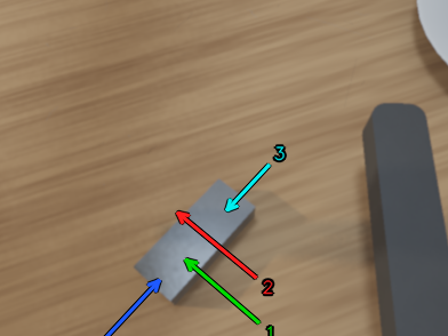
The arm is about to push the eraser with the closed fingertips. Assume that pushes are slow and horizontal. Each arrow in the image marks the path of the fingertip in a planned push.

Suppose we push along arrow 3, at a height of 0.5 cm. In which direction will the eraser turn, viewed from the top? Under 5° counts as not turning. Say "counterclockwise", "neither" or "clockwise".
neither
